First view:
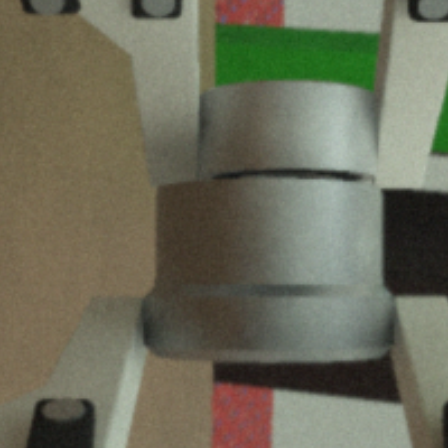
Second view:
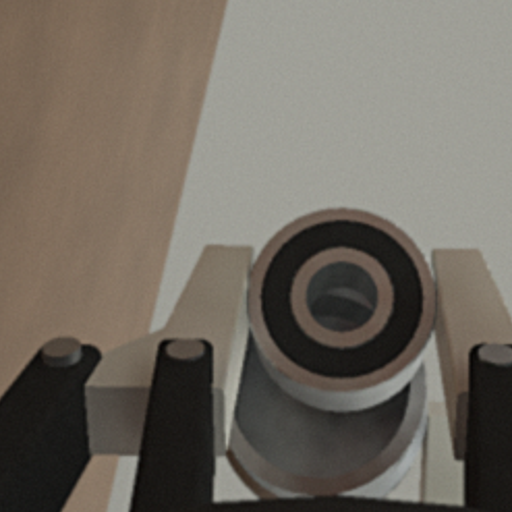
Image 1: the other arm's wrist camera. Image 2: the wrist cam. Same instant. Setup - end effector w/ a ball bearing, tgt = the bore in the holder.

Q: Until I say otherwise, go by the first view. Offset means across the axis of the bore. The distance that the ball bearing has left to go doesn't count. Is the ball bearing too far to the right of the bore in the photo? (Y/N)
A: Y
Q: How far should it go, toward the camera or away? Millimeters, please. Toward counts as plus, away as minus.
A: +9.2 mm
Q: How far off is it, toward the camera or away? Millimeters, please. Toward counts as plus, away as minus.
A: -9.2 mm
